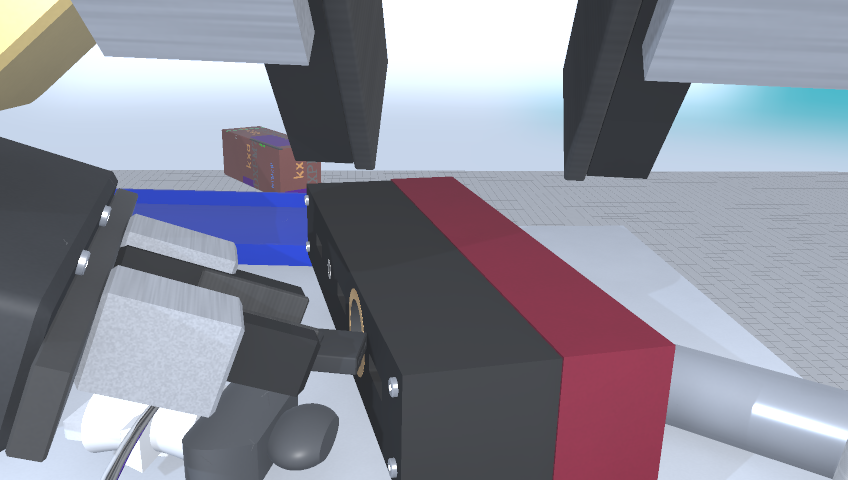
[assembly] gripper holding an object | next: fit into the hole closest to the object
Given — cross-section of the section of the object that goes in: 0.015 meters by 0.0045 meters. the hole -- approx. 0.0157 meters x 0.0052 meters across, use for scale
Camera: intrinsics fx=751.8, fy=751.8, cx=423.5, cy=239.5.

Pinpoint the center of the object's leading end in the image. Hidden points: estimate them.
(362, 353)
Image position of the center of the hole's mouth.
(375, 376)
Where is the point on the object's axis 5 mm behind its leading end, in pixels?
(341, 351)
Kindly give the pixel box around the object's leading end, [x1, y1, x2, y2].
[356, 331, 367, 375]
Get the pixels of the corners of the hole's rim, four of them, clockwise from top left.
(369, 352), (382, 382), (382, 402), (369, 371)
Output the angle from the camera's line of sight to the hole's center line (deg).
80 deg
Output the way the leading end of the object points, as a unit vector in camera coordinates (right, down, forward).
[0.99, 0.08, -0.07]
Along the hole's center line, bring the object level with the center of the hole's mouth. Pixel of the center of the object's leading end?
(372, 352)
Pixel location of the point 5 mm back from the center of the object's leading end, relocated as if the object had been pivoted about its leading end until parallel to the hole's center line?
(341, 355)
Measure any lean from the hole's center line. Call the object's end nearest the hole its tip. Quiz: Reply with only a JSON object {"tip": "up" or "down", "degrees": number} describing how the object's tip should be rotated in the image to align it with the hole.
{"tip": "up", "degrees": 11}
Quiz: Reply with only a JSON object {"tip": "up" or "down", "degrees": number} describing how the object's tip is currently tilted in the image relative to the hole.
{"tip": "down", "degrees": 11}
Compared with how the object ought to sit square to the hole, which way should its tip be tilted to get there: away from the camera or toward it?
Away from the camera
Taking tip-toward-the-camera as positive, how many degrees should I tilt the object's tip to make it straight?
-17 degrees
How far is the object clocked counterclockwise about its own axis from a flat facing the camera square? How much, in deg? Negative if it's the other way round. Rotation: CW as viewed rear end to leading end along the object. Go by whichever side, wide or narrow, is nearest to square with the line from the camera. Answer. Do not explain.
-27
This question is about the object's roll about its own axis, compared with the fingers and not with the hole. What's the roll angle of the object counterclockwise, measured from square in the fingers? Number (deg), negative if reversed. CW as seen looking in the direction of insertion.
0
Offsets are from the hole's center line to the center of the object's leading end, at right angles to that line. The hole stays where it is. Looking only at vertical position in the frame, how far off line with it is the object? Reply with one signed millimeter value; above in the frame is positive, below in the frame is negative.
+6 mm
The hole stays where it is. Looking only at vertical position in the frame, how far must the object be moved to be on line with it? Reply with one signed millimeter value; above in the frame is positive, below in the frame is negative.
-6 mm
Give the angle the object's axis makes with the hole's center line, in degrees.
20 deg
